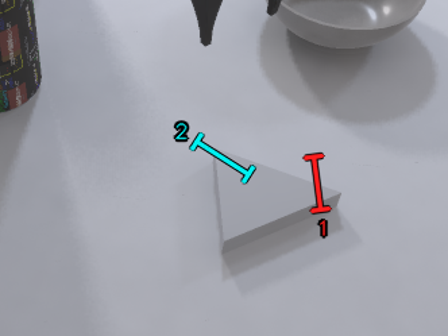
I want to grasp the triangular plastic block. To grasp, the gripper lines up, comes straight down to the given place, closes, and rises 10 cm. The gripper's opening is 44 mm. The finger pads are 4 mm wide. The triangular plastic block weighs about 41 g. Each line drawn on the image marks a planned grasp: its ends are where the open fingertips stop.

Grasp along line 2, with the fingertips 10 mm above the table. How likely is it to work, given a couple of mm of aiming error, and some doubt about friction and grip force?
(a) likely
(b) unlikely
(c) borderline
b
